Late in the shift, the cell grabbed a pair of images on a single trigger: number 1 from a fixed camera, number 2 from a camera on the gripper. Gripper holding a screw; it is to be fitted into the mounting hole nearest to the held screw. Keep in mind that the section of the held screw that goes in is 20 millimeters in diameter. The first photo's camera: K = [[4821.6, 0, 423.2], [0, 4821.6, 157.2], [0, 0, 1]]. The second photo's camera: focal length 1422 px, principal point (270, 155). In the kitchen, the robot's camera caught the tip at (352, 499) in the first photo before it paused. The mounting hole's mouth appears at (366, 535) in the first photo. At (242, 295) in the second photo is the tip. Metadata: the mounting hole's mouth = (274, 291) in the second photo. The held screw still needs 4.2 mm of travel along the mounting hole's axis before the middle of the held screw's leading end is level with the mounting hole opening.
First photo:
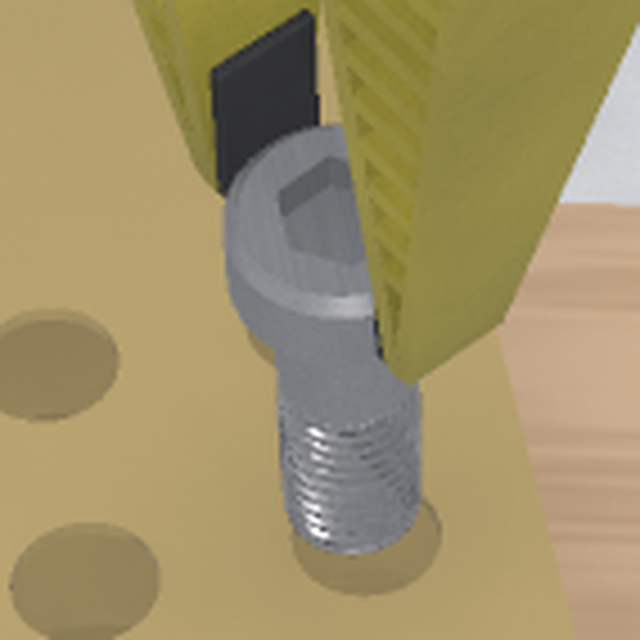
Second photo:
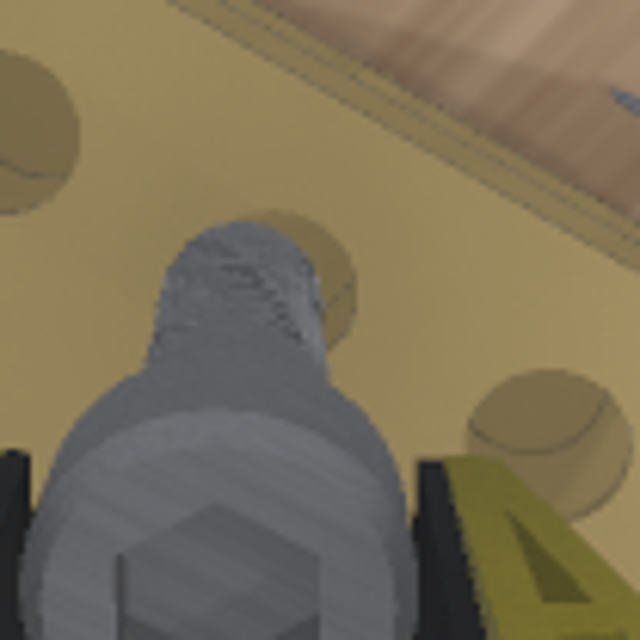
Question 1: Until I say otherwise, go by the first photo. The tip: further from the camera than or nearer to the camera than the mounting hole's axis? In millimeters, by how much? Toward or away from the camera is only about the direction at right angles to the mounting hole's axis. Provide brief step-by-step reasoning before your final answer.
The first photo: tip at (352, 499), mounting hole at (366, 535)
The second photo: tip at (242, 295), mounting hole at (274, 291)
Let g be the gap along the axis, d the offset away from the first photo's camera, and s the offset to the right in the first photo
s ≈ -1.6 mm
In the first photo it looks 5.2 mm out along the axis: 0.6 g + 0.8 d = 5.2
In the second photo it looks -3.7 mm across the axis (right is positive): -0.93 d + 0.37 s = -3.7
Solving: g = 4.2 mm, d = 3.3 mm
So: 3.3 mm further

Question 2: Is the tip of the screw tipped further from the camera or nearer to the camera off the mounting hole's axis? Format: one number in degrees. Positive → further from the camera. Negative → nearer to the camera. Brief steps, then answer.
Tip at (352, 499)
50 mm back along its center line: (344, 299)
If it were straight, that would be at (338, 272)
The difference has a component of 26.7 px nearer to the camera
At about 5.78 px/mm, that's 26.7 / 5.78 = 4.6 mm
Its back end leans asin(4.6 / 50) = 5° that way, so its tip points further from the camera
So: 5
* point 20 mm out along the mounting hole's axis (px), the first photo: (361, 448)
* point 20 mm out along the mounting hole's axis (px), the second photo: (259, 343)
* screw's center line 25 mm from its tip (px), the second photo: (236, 374)
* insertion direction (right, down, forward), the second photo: [0.09, -0.20, 0.98]
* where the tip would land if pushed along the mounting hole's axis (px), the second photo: (245, 285)
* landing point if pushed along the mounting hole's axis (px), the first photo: (353, 517)

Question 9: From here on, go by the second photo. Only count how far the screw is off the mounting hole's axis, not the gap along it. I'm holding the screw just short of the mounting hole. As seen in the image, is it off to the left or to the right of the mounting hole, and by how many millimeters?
To the left, 3.7 mm

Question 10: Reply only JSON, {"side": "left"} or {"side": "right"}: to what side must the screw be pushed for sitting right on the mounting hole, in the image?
{"side": "right"}
